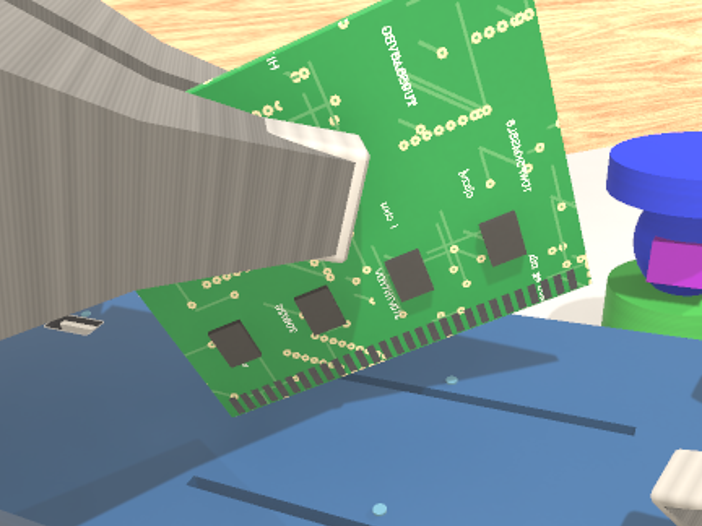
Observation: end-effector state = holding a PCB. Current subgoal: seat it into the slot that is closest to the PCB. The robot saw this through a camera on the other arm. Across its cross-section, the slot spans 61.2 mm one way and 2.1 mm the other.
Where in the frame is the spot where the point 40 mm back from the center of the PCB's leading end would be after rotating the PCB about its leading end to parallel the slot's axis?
[374, 85]
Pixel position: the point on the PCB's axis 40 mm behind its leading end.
[291, 113]
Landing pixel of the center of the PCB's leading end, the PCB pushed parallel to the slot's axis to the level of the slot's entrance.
[409, 400]
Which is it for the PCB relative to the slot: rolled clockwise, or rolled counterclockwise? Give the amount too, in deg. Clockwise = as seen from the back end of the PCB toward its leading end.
Counterclockwise, 30°
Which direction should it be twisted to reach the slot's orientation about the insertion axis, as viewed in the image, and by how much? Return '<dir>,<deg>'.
clockwise,30
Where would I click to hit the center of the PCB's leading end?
[403, 351]
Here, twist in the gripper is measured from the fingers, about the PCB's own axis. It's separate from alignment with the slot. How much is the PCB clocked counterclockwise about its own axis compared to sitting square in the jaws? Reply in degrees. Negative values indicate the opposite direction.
-6
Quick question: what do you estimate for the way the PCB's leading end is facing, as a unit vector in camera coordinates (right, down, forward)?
[0.36, 0.68, 0.64]
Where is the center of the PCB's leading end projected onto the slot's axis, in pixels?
[440, 345]
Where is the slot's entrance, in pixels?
[444, 395]
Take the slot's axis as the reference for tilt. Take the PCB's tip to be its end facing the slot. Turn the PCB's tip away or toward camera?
toward
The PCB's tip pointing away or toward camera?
away
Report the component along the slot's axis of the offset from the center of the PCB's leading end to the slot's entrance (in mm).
10.2 mm
